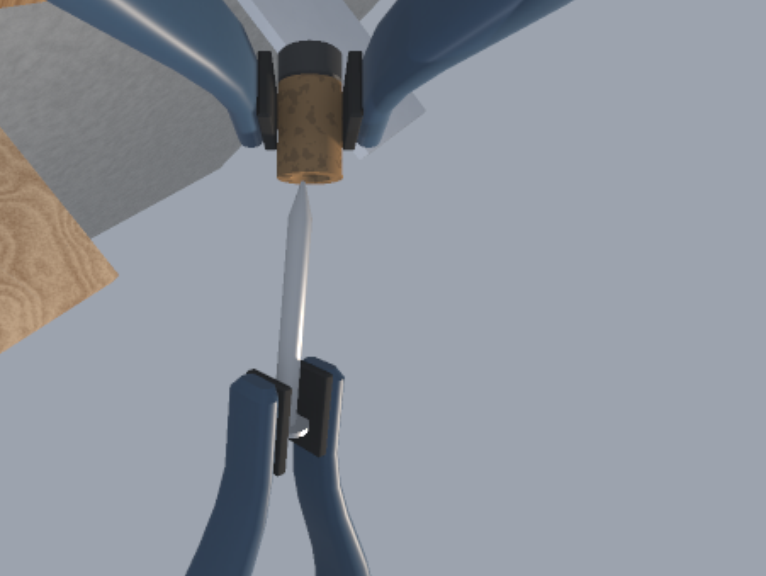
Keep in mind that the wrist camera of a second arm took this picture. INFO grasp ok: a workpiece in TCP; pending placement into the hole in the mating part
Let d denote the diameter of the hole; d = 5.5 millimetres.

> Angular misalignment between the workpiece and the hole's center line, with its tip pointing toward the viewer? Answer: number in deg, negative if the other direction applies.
14

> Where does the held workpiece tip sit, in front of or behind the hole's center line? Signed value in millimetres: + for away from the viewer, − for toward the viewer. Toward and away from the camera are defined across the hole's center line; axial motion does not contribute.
-1

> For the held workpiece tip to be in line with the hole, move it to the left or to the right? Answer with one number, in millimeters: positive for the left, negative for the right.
-1

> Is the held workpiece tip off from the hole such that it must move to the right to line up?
Yes

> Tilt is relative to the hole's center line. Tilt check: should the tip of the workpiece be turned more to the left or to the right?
left

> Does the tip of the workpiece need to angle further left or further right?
Further left
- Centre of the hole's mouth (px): (309, 178)
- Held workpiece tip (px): (303, 181)
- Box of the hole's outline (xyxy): [295, 175, 324, 181]
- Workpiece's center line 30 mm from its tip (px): (290, 337)
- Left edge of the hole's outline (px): (295, 178)
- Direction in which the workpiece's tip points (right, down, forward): [0.08, -0.98, -0.16]
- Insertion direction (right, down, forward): [0.00, -1.00, 0.08]
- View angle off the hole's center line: 79°
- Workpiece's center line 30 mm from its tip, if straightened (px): (303, 346)
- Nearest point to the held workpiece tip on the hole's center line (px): (309, 182)
